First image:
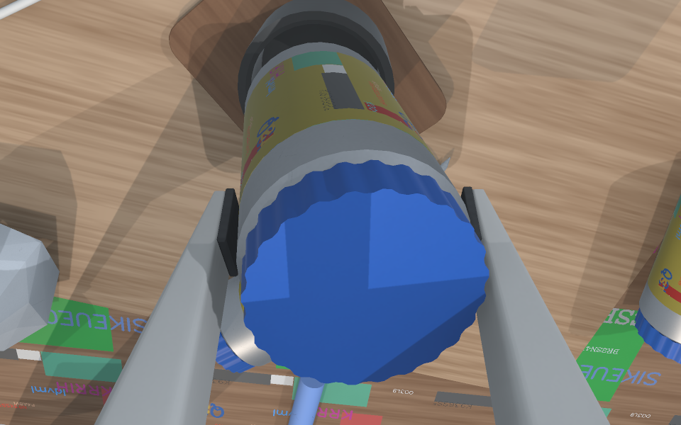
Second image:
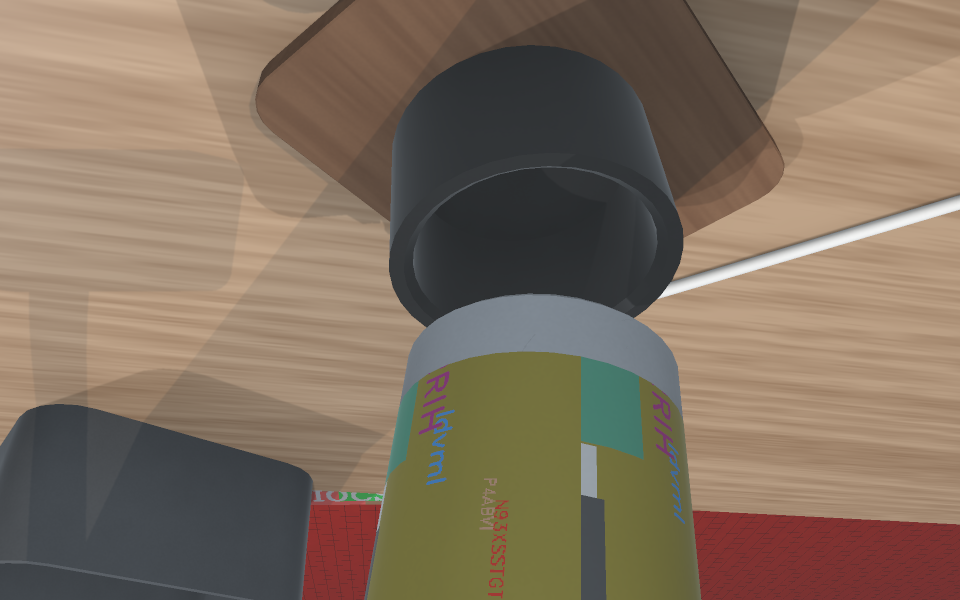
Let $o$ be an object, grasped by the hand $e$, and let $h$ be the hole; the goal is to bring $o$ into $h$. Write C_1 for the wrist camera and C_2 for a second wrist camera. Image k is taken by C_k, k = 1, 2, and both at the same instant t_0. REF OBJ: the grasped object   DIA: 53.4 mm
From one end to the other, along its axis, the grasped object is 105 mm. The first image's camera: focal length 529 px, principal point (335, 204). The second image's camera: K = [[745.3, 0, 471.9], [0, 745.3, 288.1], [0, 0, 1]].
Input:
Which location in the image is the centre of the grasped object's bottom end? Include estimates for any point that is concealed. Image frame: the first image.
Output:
(317, 113)
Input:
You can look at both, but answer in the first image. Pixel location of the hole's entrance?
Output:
(315, 92)
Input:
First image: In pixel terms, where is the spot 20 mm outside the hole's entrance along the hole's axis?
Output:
(313, 109)
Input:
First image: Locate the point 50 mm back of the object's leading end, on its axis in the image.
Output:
(334, 175)
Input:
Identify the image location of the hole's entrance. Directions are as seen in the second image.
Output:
(535, 267)
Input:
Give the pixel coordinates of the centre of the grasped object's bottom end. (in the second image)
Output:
(540, 372)
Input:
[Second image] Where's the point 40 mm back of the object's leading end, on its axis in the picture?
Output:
(532, 572)
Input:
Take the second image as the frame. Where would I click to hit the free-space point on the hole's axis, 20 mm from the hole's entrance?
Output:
(546, 339)
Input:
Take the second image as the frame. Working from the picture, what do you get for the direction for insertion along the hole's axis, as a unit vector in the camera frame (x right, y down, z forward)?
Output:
[-0.05, -0.76, 0.64]
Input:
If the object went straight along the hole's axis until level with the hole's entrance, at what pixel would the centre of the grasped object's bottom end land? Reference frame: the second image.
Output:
(527, 270)
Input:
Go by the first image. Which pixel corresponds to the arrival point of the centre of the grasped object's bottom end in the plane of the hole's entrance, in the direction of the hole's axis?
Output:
(320, 90)
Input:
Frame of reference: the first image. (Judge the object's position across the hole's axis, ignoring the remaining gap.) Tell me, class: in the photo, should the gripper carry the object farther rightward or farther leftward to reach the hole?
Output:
It should carry it farther leftward.
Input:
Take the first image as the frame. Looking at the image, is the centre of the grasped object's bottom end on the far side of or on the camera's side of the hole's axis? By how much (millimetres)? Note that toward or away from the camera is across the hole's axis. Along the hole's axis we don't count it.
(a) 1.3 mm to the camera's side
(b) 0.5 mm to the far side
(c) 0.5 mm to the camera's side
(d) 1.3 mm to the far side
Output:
a
